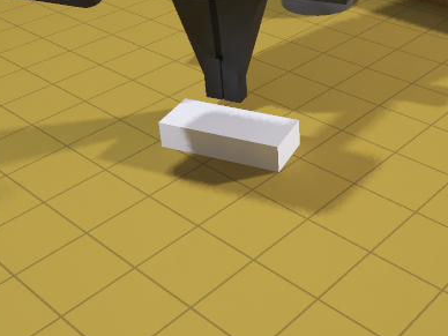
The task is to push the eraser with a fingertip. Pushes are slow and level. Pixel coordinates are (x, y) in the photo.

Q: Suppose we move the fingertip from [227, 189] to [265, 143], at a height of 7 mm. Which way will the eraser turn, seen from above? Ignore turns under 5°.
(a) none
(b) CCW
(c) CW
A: b
